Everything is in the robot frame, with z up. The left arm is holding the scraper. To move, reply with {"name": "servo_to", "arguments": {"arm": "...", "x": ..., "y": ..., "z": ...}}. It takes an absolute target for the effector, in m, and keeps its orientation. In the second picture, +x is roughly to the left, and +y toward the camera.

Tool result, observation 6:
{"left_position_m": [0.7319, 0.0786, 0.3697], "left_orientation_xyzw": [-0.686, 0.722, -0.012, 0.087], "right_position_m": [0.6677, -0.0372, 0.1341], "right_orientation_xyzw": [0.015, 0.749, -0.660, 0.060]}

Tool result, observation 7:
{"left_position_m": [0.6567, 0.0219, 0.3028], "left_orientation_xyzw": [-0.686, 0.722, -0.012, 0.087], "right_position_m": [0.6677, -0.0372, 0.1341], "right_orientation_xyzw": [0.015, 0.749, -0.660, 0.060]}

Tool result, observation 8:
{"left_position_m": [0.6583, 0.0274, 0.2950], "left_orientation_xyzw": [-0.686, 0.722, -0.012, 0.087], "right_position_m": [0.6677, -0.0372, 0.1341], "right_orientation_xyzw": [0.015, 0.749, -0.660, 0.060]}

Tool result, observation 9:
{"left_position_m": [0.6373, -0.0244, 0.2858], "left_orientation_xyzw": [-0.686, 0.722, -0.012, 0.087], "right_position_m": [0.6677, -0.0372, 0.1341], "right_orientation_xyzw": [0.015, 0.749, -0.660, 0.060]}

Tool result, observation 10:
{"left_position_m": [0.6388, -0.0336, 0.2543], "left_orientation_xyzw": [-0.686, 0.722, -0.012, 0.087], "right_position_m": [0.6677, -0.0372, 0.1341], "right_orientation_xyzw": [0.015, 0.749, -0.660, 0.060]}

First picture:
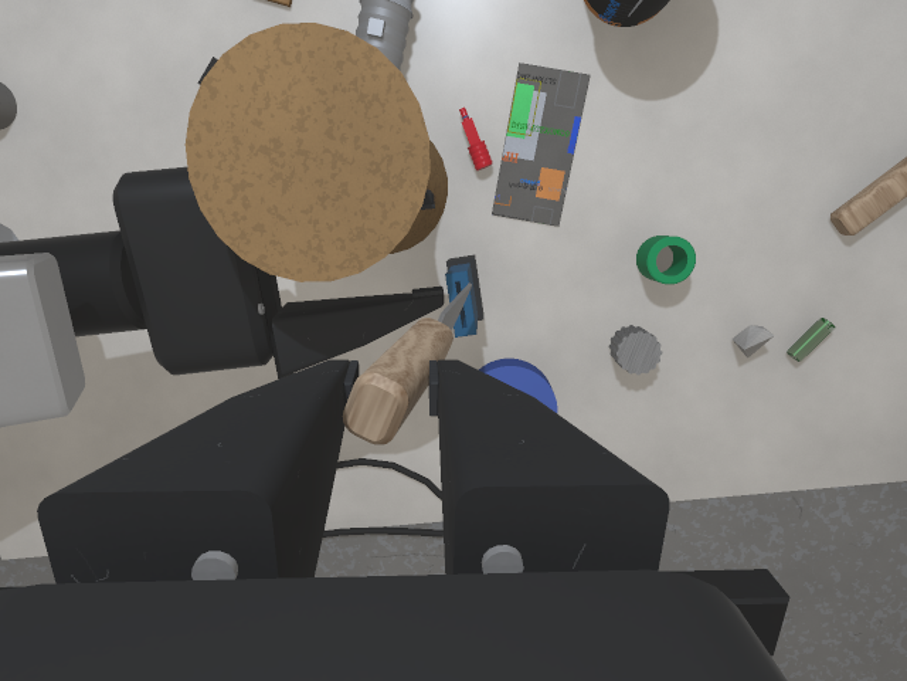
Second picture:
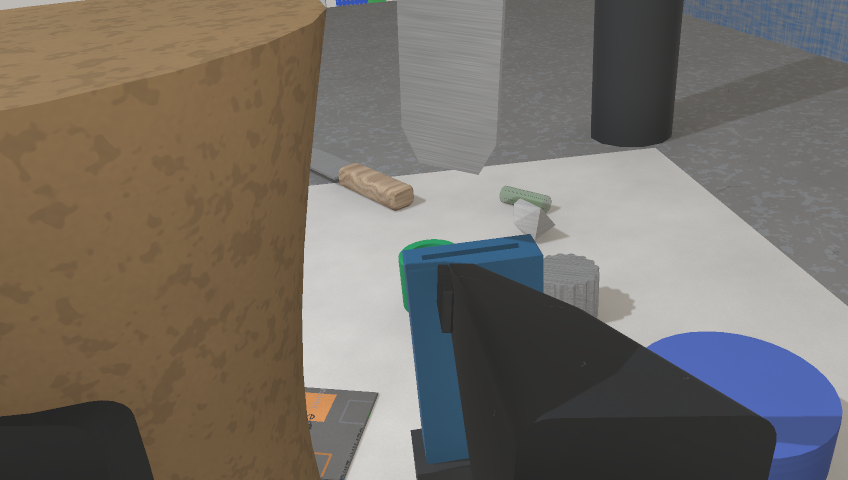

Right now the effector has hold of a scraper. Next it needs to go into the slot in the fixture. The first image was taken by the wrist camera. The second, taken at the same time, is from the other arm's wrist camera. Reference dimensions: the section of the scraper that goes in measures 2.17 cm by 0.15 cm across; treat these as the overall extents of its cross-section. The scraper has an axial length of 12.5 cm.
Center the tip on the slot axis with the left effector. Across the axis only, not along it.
{"name": "servo_to", "arguments": {"arm": "left", "x": 0.6351, "y": -0.0316, "z": 0.2543}}
